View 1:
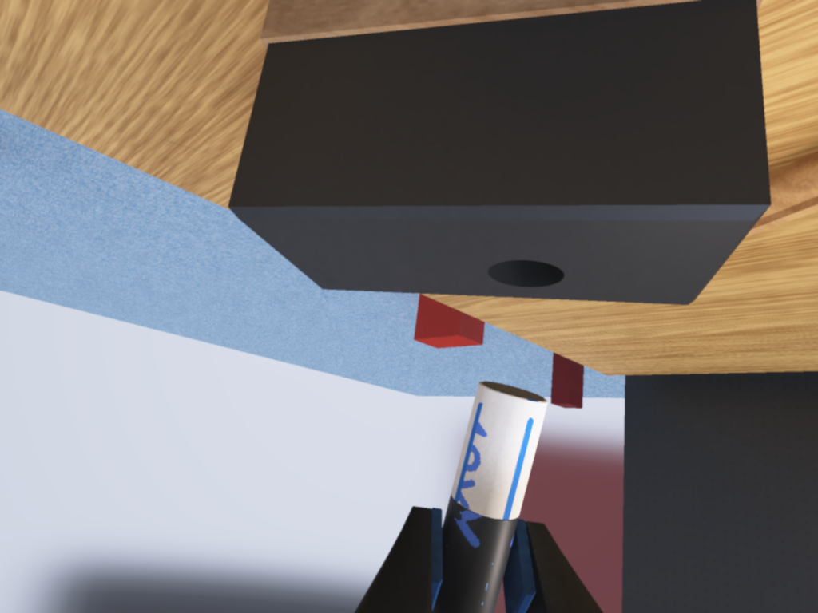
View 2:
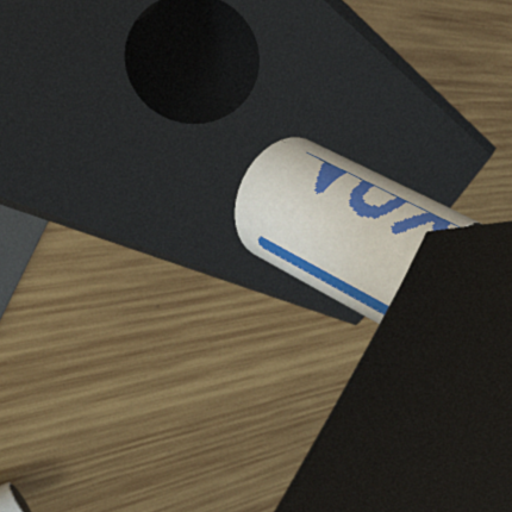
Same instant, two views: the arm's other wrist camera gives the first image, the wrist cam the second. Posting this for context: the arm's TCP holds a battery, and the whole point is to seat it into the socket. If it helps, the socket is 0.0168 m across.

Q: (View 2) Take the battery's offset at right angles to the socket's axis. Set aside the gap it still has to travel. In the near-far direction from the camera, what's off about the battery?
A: It's too far from the camera.
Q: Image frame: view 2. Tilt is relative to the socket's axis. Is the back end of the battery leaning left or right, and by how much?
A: Right, 17°
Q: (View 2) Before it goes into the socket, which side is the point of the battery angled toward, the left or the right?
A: It's angled toward the left.
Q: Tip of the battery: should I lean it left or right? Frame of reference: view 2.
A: Right.
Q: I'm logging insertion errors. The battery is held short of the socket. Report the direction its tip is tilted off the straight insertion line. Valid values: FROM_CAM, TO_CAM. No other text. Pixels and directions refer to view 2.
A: TO_CAM
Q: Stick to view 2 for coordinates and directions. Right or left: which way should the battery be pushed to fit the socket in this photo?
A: It should be pushed to the right.
